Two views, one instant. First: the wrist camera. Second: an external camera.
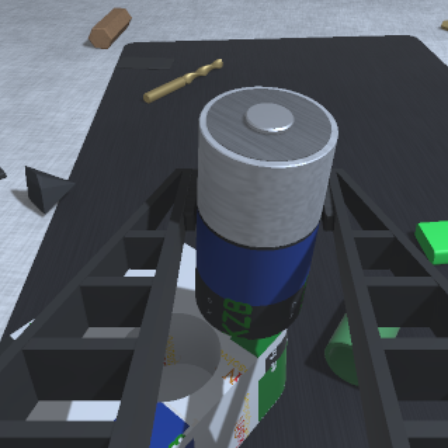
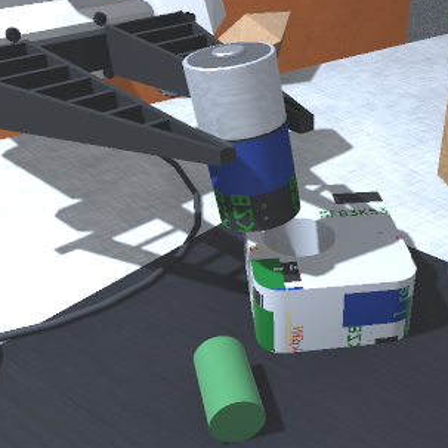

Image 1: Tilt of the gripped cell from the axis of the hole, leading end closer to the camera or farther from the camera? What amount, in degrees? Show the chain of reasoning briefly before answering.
Leading end at [249, 291]
50 mm back along its center line: [269, 121]
If it were straight, that would be at [246, 104]
The difference has a component of 15.9 px closer to the camera
At about 2.43 px/mm, that's 15.9 / 2.43 = 6.5 mm
Its top leans asin(6.5 / 50) = 7° that way, so its leading end points farther from the camera
So: 7° farther

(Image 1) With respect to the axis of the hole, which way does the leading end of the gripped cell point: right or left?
left

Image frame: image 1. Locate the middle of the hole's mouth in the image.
[168, 353]

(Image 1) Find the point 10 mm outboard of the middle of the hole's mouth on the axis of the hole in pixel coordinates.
[165, 326]

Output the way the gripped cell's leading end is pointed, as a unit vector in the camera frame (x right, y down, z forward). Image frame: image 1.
[-0.09, 0.81, 0.58]

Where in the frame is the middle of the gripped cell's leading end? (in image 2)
[260, 212]

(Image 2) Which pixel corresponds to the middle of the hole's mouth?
[299, 236]

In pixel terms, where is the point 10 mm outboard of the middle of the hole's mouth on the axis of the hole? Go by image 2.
[299, 212]

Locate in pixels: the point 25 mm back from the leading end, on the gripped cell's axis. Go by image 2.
[246, 138]

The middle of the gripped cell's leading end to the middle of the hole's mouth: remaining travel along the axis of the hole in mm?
19.1 mm

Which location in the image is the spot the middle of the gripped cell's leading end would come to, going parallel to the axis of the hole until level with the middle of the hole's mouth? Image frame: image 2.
[262, 261]

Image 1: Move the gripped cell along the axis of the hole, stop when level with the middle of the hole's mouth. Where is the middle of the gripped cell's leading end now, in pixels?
[249, 346]
